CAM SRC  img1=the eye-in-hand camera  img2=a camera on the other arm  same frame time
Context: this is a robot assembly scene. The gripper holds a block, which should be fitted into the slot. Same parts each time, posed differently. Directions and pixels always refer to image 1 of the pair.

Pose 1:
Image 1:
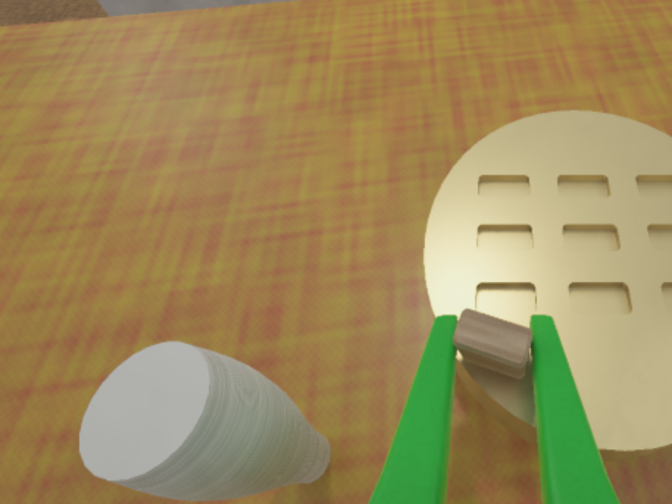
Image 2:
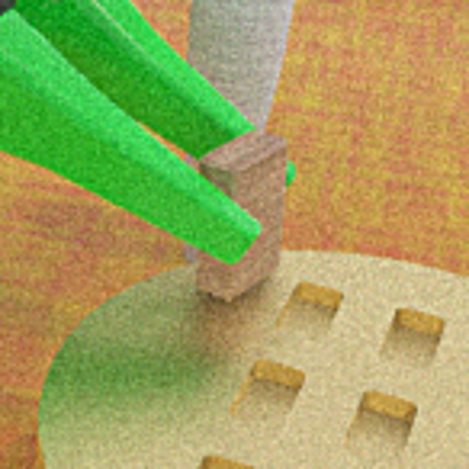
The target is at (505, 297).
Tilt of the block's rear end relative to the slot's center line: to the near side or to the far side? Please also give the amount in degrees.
near side, 6 degrees

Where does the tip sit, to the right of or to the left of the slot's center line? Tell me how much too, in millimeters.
left, 2.2 mm

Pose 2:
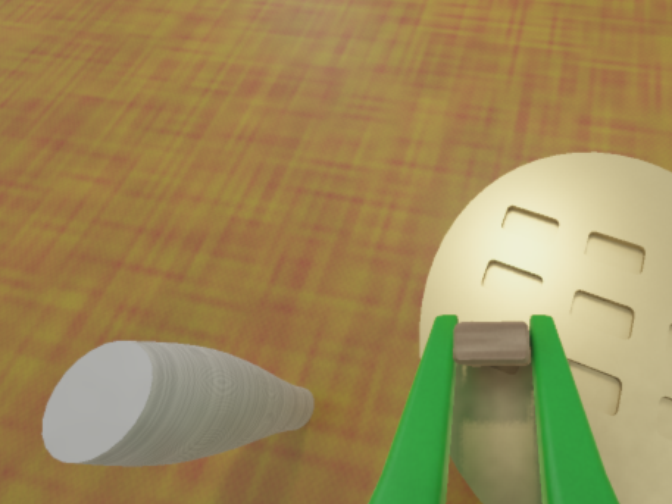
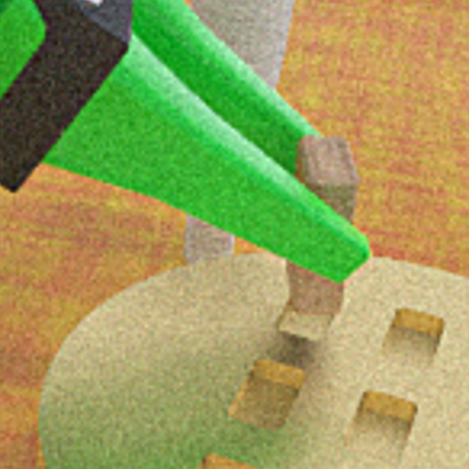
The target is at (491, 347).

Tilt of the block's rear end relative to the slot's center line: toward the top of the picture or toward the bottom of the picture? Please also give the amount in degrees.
down, 4 degrees

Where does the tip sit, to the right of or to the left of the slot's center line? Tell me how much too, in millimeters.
right, 2.5 mm

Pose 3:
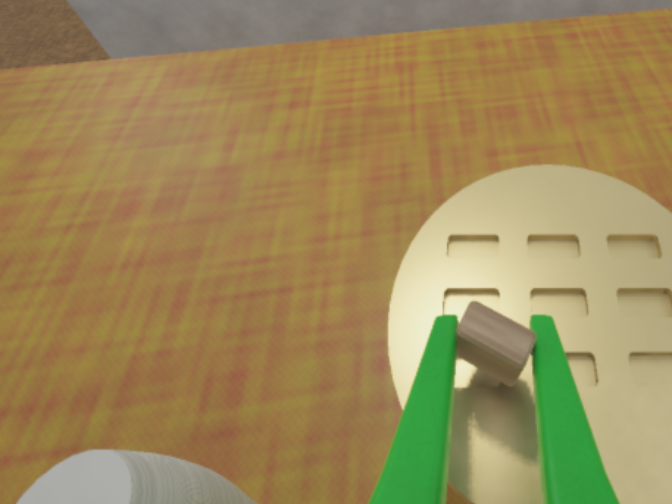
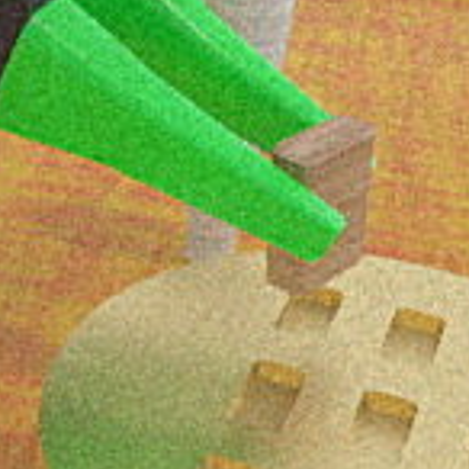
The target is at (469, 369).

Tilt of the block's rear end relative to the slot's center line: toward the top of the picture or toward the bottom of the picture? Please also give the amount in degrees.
down, 5 degrees

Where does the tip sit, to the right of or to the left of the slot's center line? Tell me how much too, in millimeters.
right, 6.4 mm

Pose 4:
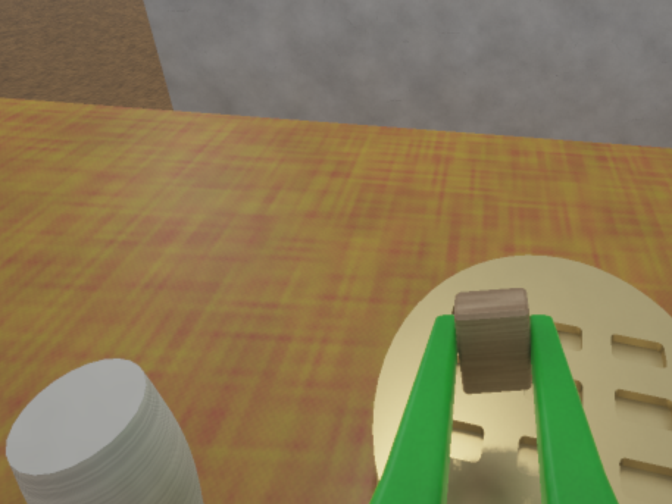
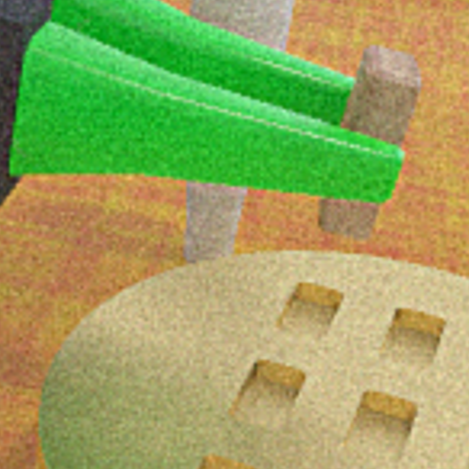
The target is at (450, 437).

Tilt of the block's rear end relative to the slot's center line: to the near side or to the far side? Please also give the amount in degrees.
far side, 5 degrees

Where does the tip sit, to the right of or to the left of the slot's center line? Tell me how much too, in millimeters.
right, 10.8 mm

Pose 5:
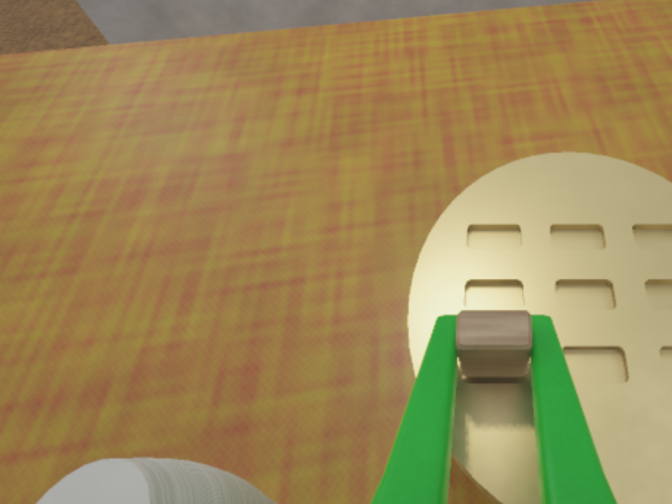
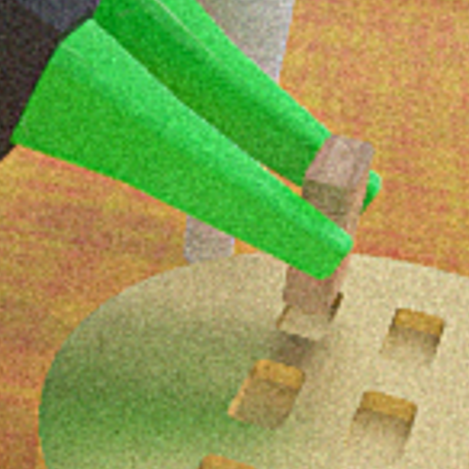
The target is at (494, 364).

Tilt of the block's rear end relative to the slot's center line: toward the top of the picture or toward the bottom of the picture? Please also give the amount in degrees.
0 degrees

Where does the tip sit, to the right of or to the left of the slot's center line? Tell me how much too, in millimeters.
0.0 mm

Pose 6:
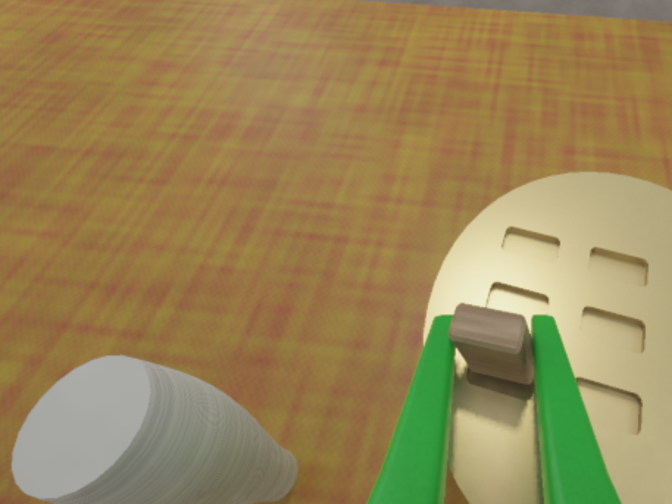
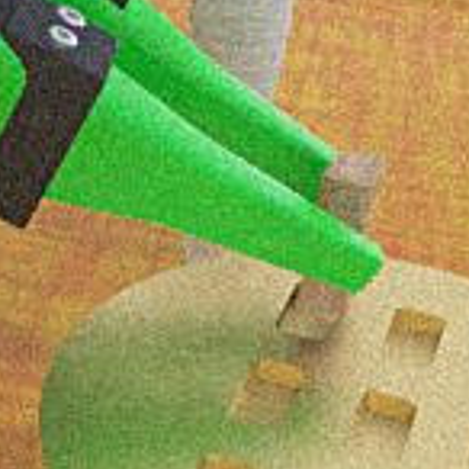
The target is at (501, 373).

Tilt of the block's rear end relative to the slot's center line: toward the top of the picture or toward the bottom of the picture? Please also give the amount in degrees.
up, 2 degrees

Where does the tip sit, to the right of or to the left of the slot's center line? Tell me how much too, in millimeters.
right, 0.5 mm
